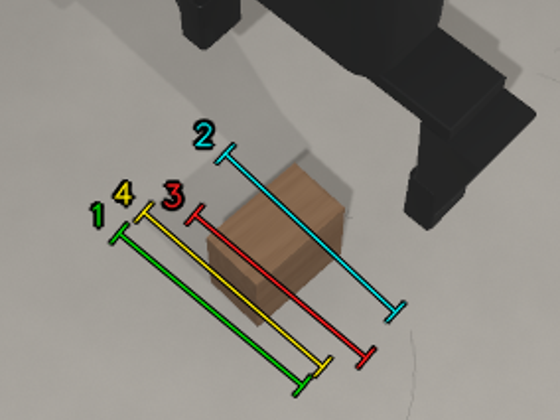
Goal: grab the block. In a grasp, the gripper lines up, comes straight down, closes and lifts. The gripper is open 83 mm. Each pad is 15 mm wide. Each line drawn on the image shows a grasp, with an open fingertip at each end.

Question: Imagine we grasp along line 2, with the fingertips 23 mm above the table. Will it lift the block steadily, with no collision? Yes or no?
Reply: Yes
